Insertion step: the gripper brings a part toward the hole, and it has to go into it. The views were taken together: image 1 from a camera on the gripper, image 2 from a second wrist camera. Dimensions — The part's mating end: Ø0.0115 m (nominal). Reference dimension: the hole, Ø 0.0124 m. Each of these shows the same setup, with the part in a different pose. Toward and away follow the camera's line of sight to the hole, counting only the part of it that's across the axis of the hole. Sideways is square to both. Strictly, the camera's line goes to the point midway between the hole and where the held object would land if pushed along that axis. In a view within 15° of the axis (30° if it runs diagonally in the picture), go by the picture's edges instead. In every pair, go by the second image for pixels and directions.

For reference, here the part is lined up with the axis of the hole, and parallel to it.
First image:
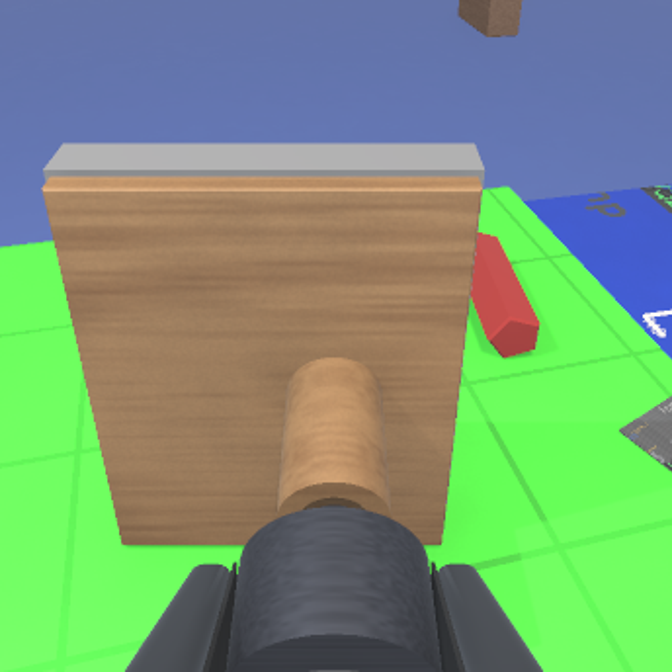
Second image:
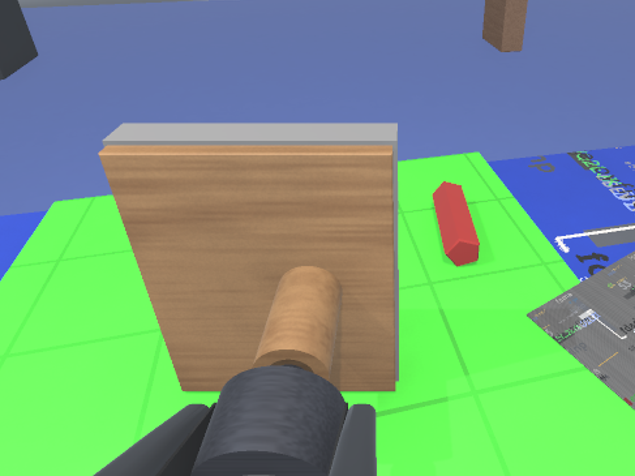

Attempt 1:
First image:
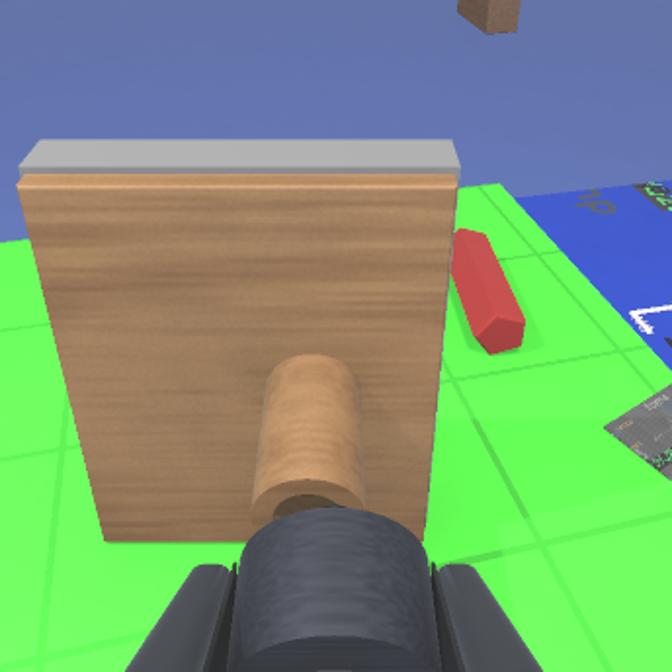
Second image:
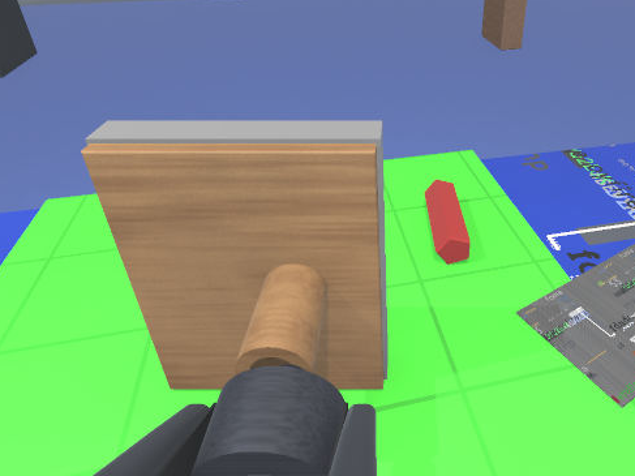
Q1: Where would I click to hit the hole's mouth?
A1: [273, 373]

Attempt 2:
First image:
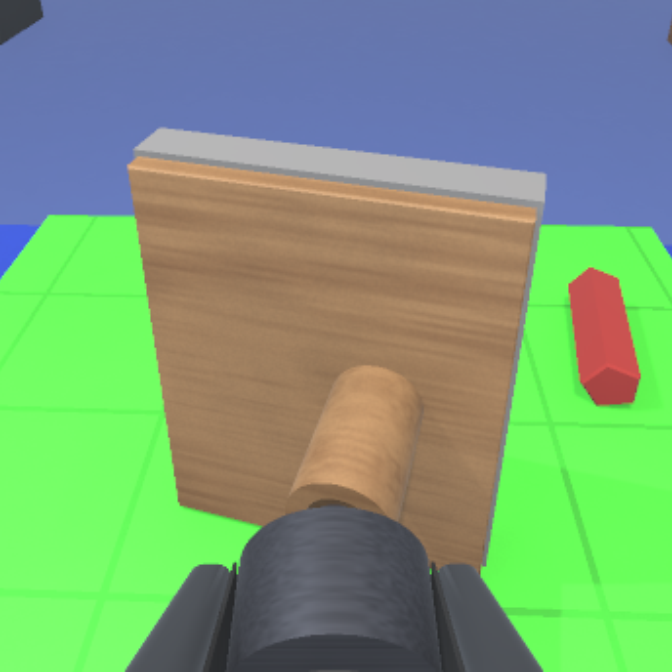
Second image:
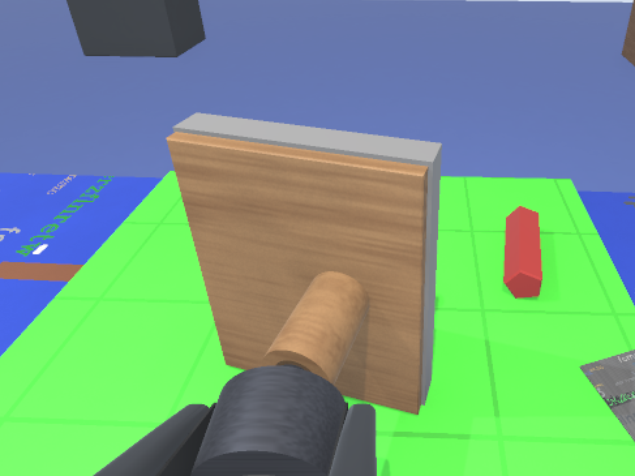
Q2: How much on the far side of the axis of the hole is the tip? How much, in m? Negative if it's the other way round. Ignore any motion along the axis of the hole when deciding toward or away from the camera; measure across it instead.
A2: -0.002
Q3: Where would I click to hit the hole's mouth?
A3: [295, 377]

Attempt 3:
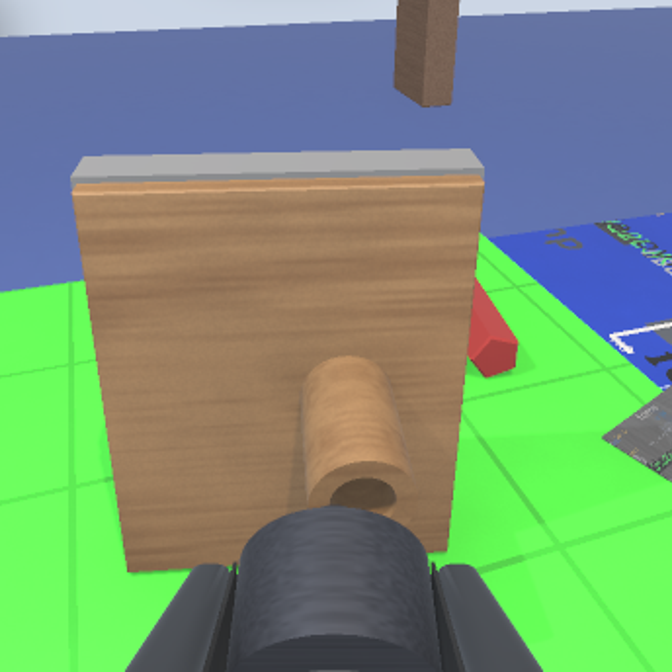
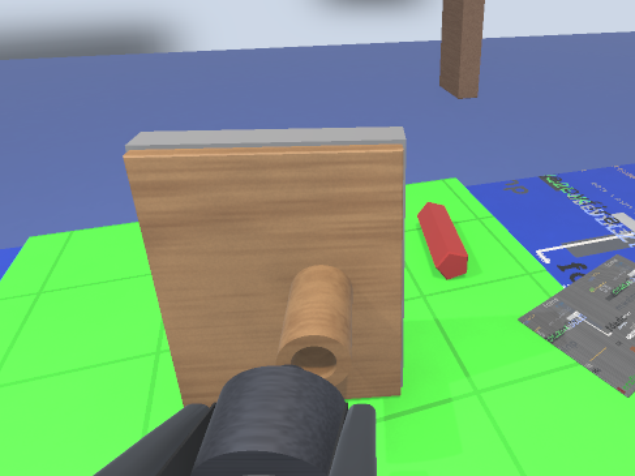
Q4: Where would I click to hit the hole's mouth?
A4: [314, 363]
